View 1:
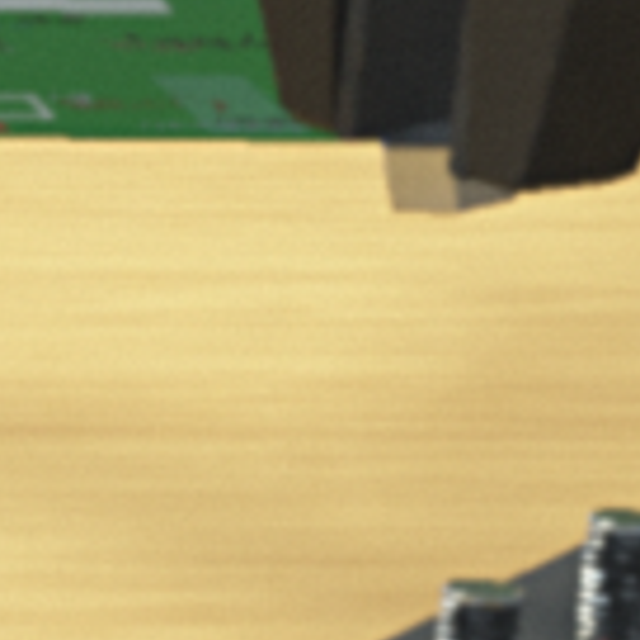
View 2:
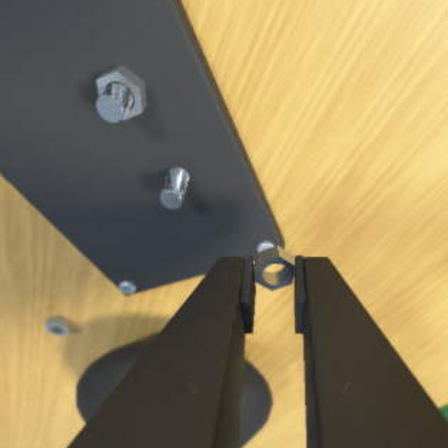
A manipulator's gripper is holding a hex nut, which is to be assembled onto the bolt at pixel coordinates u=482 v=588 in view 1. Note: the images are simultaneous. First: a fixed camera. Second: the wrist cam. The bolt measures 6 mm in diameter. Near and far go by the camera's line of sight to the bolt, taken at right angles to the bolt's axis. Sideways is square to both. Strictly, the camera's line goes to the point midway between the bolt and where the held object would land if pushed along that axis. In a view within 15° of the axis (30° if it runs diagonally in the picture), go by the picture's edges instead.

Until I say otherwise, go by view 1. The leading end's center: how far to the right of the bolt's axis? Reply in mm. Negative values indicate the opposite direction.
-4.4

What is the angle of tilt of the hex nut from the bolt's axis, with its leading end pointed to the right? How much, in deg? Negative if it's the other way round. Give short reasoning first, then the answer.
Leading end at [451, 201]
10 mm back along its center line: [441, 71]
If it were straight, that would be at [461, 71]
The difference has a component of 20.2 px to the left
At about 13.17 px/mm, that's 20.2 / 13.17 = 1.5 mm
Its tail end leans asin(1.5 / 10) = 9° that way, so its leading end points to the right
Answer: +9

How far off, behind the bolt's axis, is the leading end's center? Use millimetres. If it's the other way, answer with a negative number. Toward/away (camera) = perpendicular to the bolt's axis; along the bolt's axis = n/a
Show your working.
View 1: leading end at [451, 201], bolt at [482, 588]
View 2: leading end at [273, 262], bolt at [109, 109]
Let g be the gap along the axis, d the offset away from view 1's camera, and s the offset to the right in view 1
s ≈ -4.4 mm
In view 1 it looks 29.0 mm out along the axis: 0.96 g + 0.26 d = 29.0
In view 2 it looks 46.9 mm across the axis (right is positive): 1.0 d + 0.06 s = 46.9
Solving: g = 17.4 mm, d = 47.2 mm
Answer: +47.2
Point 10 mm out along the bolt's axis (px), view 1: [492, 450]
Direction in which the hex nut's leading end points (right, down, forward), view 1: [0.08, 0.96, 0.25]
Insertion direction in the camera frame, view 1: [-0.07, 0.96, 0.26]
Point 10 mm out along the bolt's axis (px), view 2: [94, 128]
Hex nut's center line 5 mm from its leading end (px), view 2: [275, 274]
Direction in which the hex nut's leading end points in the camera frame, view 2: [-0.15, -0.66, 0.74]
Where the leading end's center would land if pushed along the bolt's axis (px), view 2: [272, 222]
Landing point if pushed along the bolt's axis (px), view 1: [435, 419]

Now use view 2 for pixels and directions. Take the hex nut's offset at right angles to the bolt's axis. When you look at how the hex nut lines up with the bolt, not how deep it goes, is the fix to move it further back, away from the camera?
No

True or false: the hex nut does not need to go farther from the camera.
True
